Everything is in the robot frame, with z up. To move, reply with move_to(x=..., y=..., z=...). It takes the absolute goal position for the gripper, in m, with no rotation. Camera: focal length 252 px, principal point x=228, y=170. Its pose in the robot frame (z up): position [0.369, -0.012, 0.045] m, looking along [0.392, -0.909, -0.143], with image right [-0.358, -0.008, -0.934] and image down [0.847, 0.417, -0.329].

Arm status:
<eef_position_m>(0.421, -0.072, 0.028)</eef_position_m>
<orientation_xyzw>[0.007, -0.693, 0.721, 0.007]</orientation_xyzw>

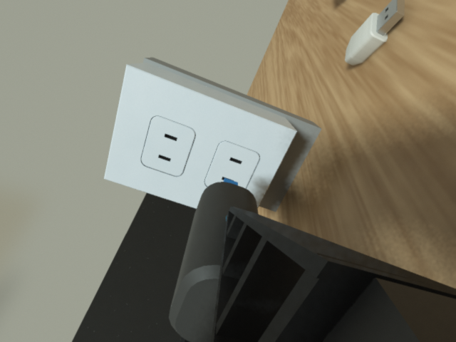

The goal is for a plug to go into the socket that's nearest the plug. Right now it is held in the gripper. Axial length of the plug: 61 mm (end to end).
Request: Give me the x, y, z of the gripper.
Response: (0.421, -0.072, 0.028)

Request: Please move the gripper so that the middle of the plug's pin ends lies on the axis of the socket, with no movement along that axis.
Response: move_to(x=0.421, y=-0.072, z=0.025)
